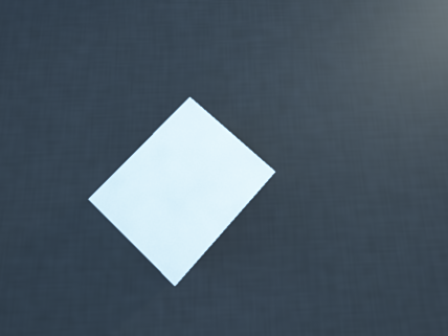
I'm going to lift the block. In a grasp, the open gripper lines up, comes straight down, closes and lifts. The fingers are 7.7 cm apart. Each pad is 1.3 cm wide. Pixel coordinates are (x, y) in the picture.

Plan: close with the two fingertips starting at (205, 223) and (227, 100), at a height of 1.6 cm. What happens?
A finger hits the block on the way in.
